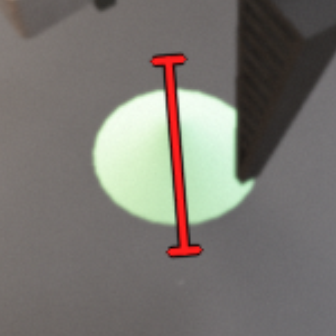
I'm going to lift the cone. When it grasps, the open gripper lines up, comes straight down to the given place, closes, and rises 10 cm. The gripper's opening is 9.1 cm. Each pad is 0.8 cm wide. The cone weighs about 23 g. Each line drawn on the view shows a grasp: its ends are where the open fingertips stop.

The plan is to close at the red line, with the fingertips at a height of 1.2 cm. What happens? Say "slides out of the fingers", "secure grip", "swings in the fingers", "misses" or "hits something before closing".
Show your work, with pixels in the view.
Open fingertips: (168, 60) and (184, 251)
Way in: clear.
The fingers overlap it by 1.0 cm from their tips.
They meet a corner or a slope.
That's too steep for friction to hold.
Answer: slides out of the fingers
